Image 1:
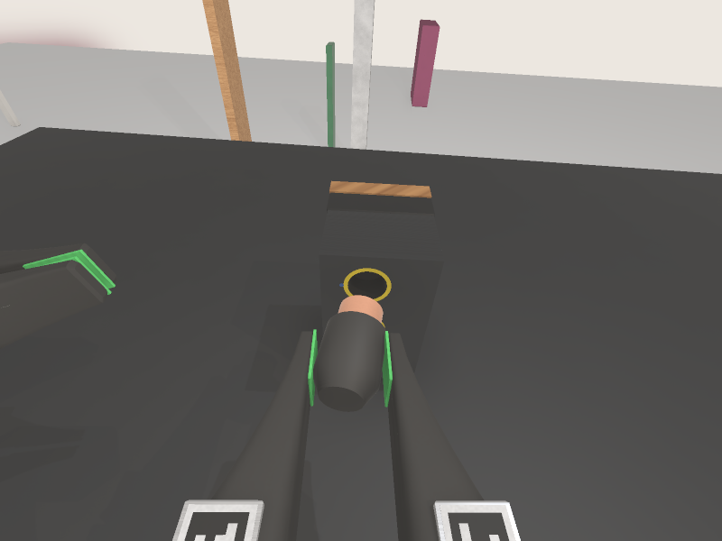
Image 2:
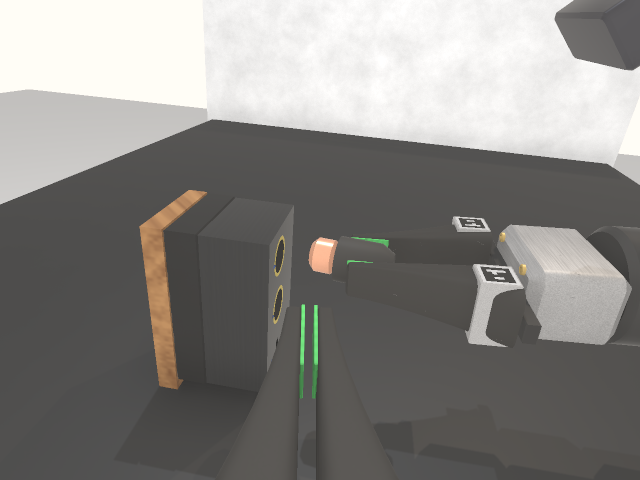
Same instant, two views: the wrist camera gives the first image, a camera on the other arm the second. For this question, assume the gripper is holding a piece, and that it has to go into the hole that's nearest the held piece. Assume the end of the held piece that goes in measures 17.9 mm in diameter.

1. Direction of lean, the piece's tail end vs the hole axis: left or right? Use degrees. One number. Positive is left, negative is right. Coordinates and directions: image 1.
8

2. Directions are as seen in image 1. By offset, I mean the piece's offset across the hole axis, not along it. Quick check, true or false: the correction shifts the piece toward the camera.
False

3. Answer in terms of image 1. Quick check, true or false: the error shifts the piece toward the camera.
True
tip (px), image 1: [362, 306]
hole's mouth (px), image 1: [367, 286]
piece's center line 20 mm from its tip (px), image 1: [353, 344]
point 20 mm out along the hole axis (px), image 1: [366, 319]
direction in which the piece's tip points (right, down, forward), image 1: [0.17, -0.65, 0.74]
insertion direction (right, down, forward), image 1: [0.03, -0.67, 0.74]
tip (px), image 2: [312, 253]
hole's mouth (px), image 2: [279, 256]
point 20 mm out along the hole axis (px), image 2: [316, 261]
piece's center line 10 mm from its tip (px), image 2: [330, 256]
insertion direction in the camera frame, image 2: [-0.98, -0.13, 0.12]
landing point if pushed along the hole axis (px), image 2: [279, 248]
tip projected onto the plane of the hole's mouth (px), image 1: [363, 276]
